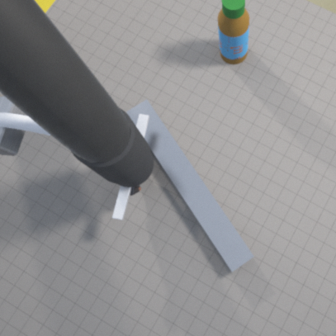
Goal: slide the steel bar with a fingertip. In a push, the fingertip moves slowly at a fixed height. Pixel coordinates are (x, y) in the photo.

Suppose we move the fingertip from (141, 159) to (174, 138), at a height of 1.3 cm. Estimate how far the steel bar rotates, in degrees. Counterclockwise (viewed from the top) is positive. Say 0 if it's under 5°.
-20
